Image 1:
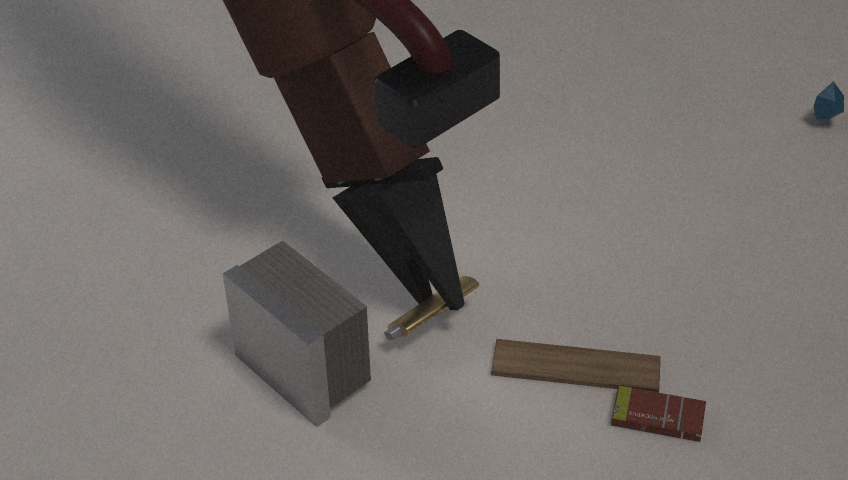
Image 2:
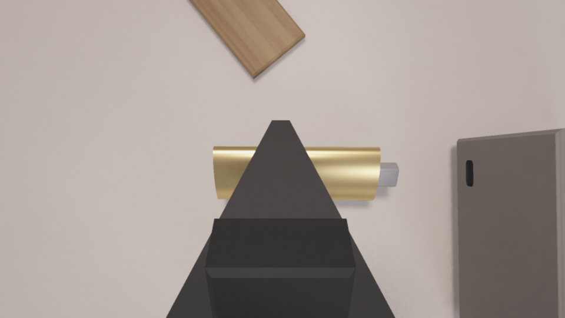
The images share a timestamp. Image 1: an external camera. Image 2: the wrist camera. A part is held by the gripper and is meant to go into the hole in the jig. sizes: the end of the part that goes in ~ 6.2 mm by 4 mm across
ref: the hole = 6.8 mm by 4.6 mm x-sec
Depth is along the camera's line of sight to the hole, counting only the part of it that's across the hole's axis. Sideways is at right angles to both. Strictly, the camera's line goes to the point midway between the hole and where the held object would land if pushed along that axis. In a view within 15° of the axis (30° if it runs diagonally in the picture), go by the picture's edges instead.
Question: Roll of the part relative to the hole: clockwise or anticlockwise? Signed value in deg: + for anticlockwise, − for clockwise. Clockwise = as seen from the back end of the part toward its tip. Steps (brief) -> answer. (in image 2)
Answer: Across its tip, its midline runs from [394, 183] to [397, 165]
Matched to the hole, that would run from [395, 186] to [396, 163]
So it's rolled about 33° clockwise
So: -33

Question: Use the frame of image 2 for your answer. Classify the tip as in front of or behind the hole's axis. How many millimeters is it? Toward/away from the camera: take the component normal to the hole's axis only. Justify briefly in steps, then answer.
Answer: Image 2: tip at [396, 174], hole at [469, 173]
Image 1: tip at [388, 336], hole at [357, 353]
Let g be the gap along the axis, d the offset away from image 2's camera, and s the offset downward in image 2
s ≈ 0.1 mm
In image 2 it looks 17.9 mm out along the axis: 0.92 g + 0.38 d = 17.9
In image 1 it looks 15.8 mm out along the axis: 0.91 g - 0.35 d - 0.23 s = 15.8
Solving: g = 18.4 mm, d = 2.6 mm
So: behind, 2.6 mm

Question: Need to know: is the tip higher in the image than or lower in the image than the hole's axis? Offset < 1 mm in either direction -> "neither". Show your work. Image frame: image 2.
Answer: Tip at [396, 174], hole at [469, 173]
Gap along the axis ≈ 18.4 mm
Pushed straight in, it lands at [465, 173]
Its miss has a component of 0.4 px toward the bottom of the picture
Scale that way ≈ 3.8 px/mm
Offset = 0.4 / 3.8 = 0.1 mm
So: neither

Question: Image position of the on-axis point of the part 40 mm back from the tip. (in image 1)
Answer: [455, 291]

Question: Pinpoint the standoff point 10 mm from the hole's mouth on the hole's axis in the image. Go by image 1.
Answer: [374, 342]

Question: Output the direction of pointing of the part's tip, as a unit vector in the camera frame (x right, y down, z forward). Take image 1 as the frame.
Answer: [-0.75, 0.48, -0.47]

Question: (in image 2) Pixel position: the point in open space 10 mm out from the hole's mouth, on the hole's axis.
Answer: [430, 173]

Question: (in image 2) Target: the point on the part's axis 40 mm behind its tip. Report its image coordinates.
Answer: [247, 173]

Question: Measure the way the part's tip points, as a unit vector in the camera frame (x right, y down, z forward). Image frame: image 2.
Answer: [1.00, 0.01, -0.01]

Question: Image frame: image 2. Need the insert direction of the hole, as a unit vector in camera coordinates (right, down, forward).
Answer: [1.00, -0.02, -0.04]

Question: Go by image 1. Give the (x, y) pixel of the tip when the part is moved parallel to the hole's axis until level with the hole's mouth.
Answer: [357, 357]

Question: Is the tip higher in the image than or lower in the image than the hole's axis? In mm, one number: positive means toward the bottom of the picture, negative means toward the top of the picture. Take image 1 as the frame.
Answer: 1.2

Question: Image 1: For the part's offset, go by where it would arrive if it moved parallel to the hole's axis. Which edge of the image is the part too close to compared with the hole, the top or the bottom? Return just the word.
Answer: bottom

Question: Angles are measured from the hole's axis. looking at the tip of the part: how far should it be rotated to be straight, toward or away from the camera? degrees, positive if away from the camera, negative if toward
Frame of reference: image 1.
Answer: -2°
